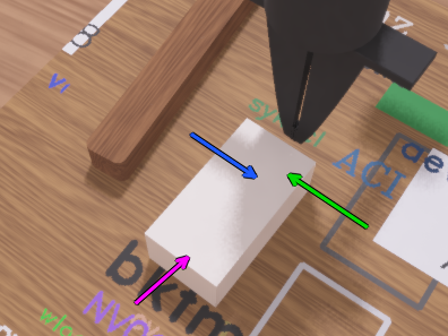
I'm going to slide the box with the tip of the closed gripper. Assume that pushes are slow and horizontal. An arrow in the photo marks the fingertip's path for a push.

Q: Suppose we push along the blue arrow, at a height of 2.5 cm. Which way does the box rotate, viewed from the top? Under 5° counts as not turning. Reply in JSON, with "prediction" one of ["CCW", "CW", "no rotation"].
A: {"prediction": "CW"}
